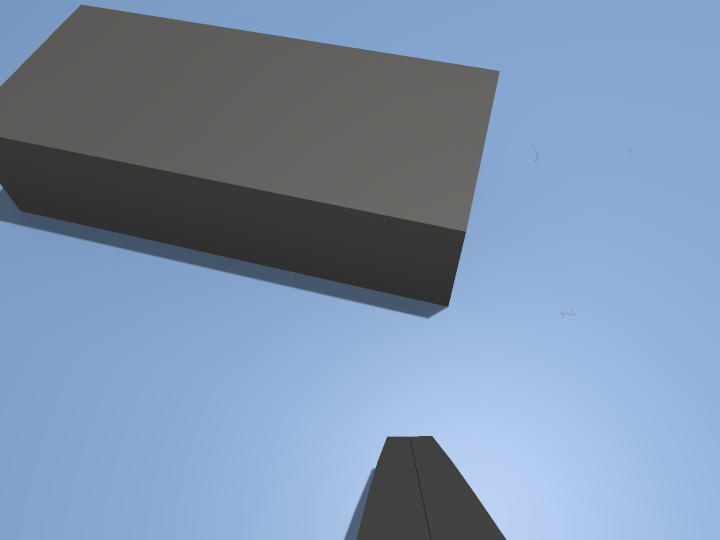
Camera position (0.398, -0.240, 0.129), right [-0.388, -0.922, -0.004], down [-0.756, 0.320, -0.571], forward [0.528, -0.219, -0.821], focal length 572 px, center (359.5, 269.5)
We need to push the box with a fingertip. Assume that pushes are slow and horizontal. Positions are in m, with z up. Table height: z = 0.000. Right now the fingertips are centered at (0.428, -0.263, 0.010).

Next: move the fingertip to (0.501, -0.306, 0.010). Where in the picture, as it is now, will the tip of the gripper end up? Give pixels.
(434, 163)

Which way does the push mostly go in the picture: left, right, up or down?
up

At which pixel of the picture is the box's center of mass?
(250, 143)

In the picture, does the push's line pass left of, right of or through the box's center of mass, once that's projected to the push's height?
Right of it

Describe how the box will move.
It slides, and turns counterclockwise by about 25° (seen from above).
